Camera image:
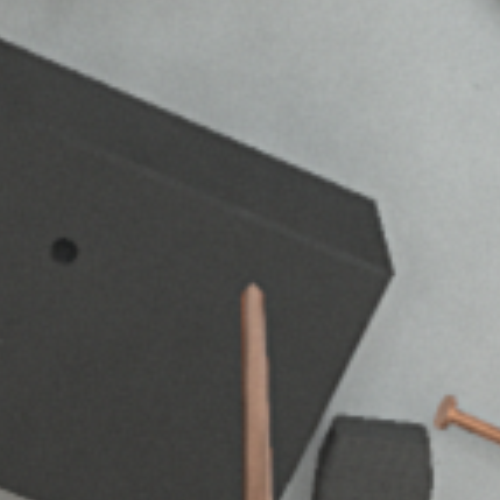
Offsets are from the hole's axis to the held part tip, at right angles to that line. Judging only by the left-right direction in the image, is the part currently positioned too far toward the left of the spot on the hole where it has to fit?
No
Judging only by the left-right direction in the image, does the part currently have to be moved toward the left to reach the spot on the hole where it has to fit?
Yes
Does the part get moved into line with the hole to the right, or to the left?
left
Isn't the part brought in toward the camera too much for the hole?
Yes
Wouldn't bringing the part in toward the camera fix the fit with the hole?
No
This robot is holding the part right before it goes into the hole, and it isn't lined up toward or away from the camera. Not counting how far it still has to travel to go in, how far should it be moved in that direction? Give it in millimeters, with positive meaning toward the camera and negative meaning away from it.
-11.9 mm
